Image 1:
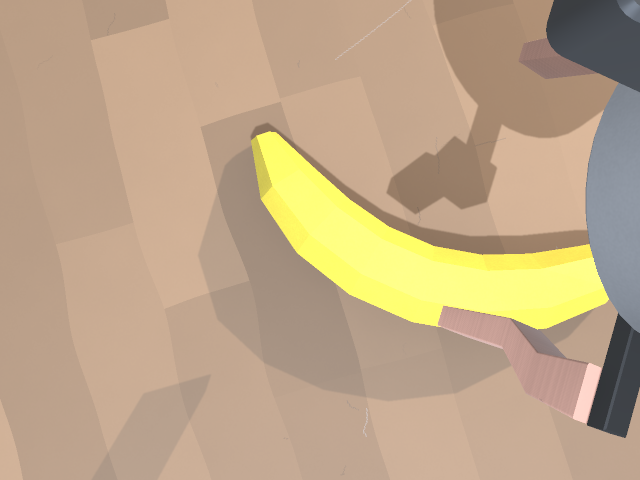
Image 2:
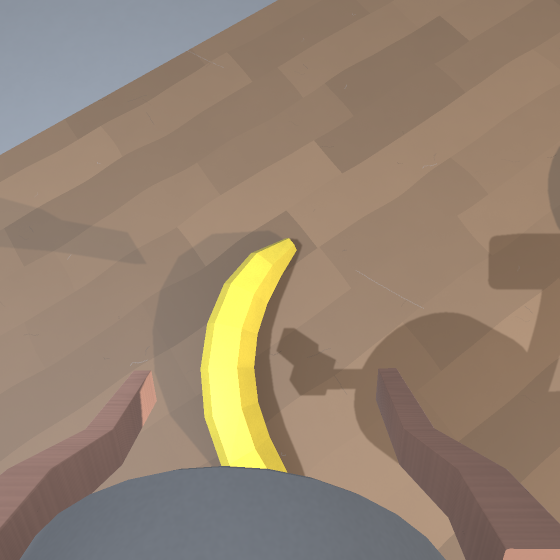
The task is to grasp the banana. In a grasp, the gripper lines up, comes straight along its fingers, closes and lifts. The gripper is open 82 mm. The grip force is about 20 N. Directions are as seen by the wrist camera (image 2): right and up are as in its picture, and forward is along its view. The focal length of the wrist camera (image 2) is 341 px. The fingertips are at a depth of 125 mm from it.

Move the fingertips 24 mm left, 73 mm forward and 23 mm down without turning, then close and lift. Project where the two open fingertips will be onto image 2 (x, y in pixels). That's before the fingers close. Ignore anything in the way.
(159, 386) and (300, 385)

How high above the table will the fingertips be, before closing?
10 mm

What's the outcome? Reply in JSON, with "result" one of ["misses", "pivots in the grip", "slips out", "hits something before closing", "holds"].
{"result": "holds"}
